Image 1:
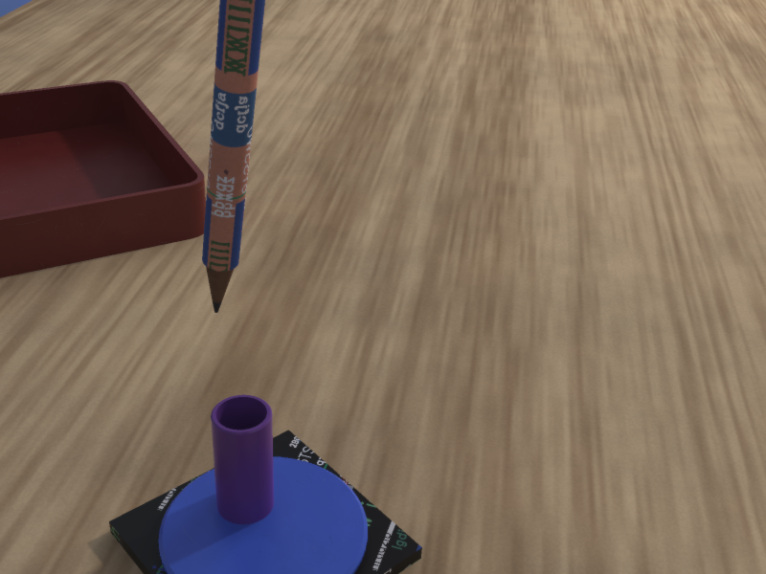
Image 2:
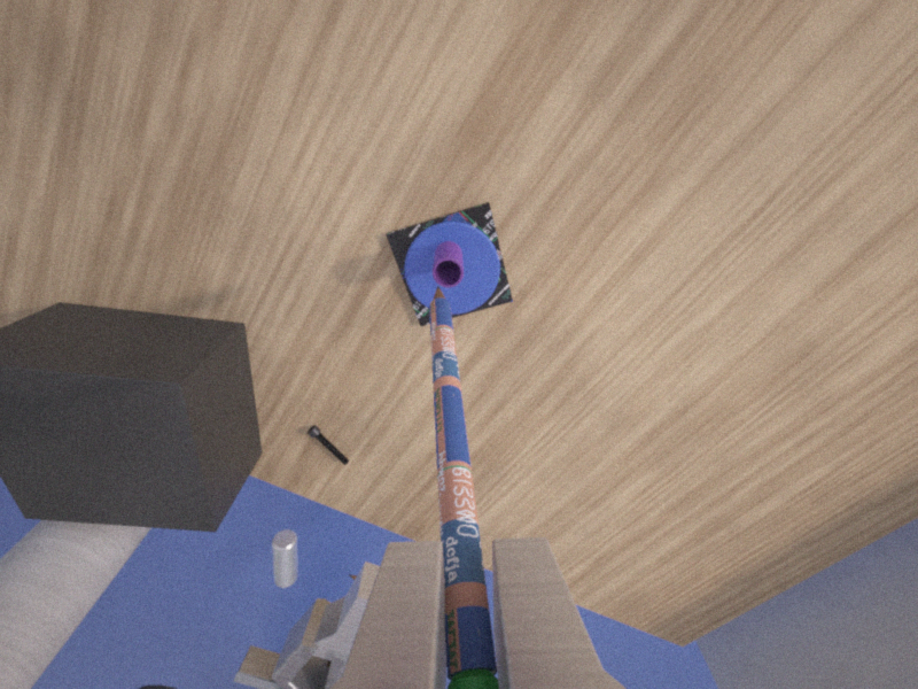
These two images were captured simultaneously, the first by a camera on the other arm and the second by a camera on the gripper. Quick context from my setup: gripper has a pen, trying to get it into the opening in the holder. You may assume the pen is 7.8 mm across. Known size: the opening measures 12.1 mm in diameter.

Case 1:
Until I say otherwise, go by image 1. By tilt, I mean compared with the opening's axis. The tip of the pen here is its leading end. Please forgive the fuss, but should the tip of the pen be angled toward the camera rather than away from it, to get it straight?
Yes
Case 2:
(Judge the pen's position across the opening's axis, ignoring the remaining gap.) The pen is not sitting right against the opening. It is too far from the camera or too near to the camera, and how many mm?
Too far from the camera, by 2.5 mm.
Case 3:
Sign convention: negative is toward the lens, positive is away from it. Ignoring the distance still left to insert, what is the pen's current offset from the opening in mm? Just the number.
2.5
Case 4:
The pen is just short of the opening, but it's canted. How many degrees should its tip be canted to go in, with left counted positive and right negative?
-6°
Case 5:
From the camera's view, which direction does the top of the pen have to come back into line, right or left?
Left
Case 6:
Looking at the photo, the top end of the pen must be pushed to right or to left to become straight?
left
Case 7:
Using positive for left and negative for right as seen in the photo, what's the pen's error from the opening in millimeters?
+4.6 mm
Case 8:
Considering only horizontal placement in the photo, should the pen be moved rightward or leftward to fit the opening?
It should be moved rightward.
